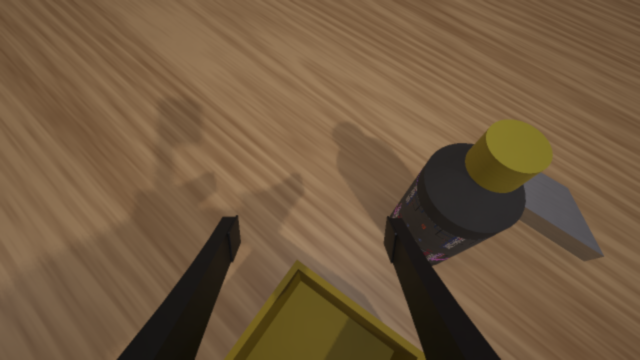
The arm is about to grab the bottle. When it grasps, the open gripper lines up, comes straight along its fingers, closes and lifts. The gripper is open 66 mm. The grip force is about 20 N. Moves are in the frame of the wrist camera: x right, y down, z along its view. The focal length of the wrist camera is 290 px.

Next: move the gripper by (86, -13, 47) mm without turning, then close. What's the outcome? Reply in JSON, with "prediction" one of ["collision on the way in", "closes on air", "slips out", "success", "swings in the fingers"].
{"prediction": "success"}

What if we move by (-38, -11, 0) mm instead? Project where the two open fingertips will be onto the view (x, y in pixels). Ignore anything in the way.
(156, 205) and (302, 207)

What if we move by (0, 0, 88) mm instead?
(271, 209) and (359, 210)

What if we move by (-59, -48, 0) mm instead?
(110, 122) and (256, 124)

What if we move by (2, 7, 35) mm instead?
(260, 231) and (375, 231)
